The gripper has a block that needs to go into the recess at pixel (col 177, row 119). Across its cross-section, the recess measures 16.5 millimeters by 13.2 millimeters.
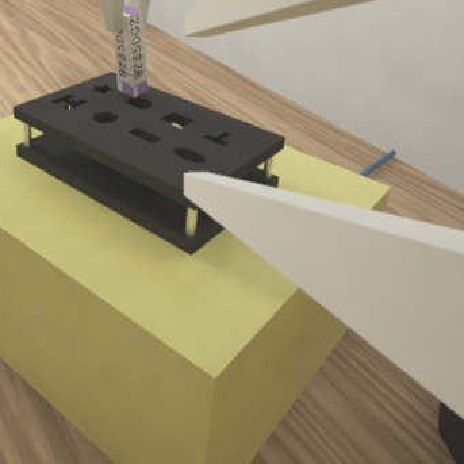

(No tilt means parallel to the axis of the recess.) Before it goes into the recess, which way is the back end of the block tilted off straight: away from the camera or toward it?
The back end is tilted 6° toward the camera.

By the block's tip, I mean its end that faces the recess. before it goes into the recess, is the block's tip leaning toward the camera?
no

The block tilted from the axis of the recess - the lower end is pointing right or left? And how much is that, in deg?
5 degrees right

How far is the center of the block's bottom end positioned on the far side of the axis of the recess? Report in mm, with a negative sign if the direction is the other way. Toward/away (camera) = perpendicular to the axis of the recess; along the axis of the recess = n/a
31

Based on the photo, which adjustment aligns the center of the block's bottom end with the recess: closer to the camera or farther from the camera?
closer
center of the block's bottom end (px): [133, 90]
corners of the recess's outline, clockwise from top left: [159, 118], [173, 111], [194, 120], [181, 127]
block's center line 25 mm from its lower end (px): [130, 54]
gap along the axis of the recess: 4 mm
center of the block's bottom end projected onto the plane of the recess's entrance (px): [132, 96]
